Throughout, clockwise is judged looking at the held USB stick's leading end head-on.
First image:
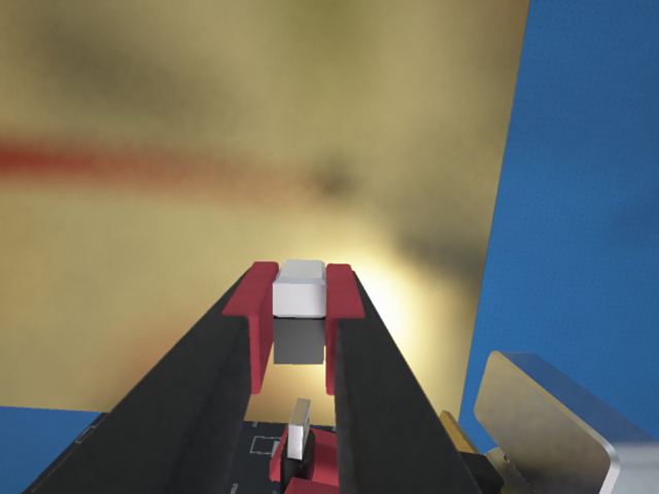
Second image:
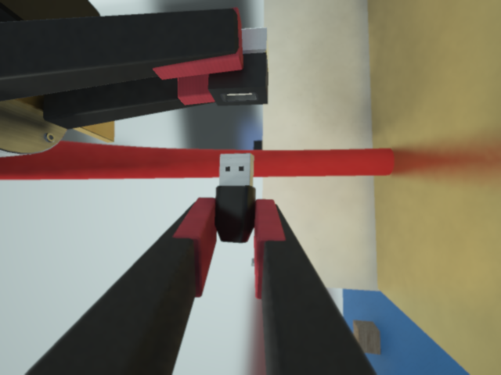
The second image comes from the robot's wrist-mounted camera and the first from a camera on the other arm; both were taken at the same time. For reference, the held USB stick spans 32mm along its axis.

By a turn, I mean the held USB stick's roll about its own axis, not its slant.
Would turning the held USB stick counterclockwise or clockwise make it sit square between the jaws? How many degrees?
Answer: Counterclockwise, 17°
